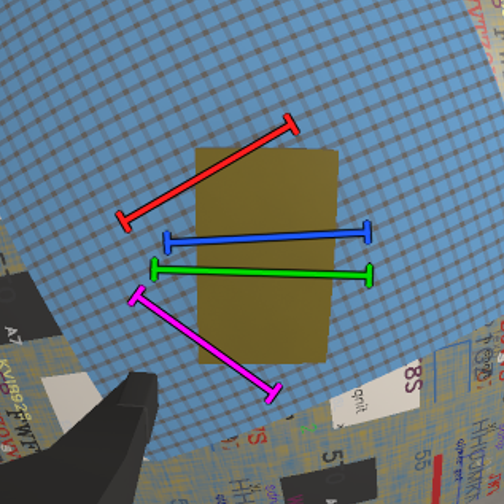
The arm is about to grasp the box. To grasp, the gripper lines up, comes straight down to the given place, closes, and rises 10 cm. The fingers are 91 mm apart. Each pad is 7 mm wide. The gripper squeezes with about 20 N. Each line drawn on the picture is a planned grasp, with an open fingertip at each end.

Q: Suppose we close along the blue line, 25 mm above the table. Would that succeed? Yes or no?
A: Yes
